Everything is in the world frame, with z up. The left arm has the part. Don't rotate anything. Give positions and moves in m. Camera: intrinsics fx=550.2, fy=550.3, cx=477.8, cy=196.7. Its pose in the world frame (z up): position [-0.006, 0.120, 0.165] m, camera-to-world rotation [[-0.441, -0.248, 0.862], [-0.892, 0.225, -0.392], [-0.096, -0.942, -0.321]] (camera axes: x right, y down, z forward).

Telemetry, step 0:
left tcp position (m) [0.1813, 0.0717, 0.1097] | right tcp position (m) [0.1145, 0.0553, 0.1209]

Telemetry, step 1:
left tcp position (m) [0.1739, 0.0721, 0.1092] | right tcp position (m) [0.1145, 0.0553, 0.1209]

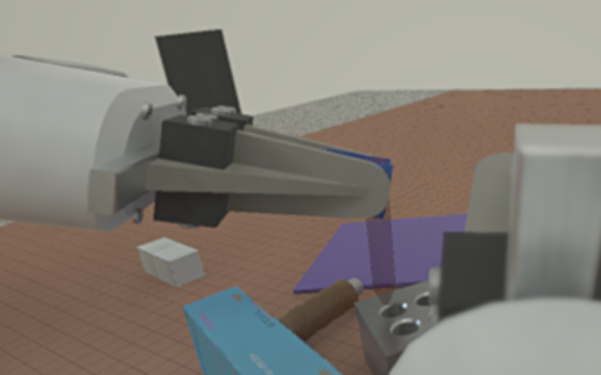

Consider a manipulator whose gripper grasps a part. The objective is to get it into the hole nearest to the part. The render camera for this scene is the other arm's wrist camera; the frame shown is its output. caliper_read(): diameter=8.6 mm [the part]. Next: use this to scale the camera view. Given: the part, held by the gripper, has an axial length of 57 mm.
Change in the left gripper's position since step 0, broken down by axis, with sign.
[-0.0074, 0.0004, -0.0005]
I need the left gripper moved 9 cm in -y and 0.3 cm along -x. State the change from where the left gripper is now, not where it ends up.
[-0.0030, -0.0900, 0.0000]
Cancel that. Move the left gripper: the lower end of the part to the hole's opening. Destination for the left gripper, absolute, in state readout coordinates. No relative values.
[0.1734, 0.0698, 0.1061]
